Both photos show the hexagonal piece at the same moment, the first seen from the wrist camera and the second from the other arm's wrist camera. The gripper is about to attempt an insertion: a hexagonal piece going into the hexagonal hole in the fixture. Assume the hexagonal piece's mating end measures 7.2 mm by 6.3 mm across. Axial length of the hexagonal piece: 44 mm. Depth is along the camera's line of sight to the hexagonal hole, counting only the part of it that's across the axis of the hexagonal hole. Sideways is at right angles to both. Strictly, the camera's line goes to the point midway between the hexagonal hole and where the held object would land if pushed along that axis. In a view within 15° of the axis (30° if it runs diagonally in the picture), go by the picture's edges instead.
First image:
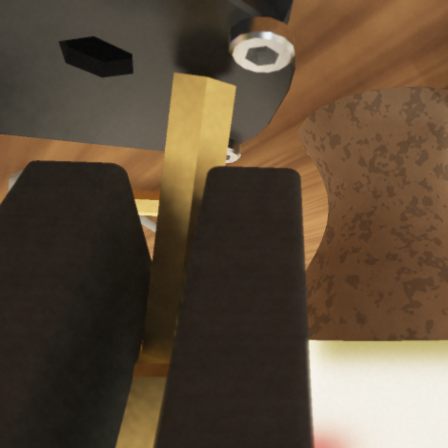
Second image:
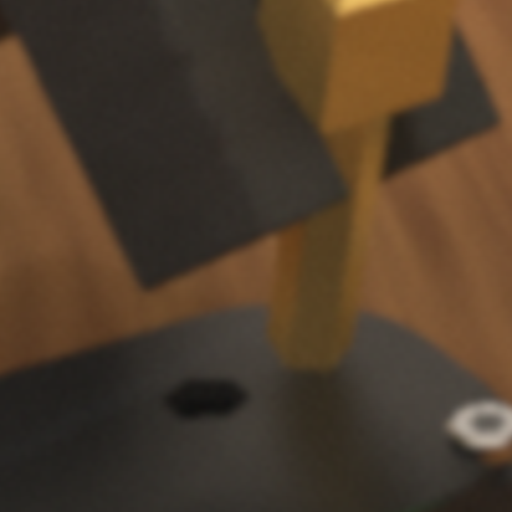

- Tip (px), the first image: [204, 81]
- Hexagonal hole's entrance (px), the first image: [98, 58]
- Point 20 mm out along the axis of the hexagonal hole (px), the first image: [80, 251]
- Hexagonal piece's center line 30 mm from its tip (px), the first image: [170, 345]
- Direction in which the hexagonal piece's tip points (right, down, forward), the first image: [0.17, -0.98, -0.15]
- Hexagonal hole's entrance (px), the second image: [206, 398]
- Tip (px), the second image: [309, 340]
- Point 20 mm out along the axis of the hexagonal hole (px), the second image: [188, 174]
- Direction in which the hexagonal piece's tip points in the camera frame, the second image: [-0.16, 0.60, 0.78]
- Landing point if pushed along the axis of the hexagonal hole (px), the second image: [310, 356]
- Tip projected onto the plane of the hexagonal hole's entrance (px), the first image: [204, 68]
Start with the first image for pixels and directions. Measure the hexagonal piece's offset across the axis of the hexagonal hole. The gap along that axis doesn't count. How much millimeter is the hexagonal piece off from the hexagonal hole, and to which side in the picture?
10.4 mm to the right
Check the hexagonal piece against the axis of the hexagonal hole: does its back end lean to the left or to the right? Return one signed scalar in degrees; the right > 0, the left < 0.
-3
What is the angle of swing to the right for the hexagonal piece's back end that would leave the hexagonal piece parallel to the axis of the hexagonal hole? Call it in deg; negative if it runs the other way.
+3
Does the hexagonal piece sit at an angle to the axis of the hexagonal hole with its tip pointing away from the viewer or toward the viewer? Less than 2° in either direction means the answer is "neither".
Toward
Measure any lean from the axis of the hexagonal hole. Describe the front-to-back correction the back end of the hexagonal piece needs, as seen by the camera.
Leaning toward the camera
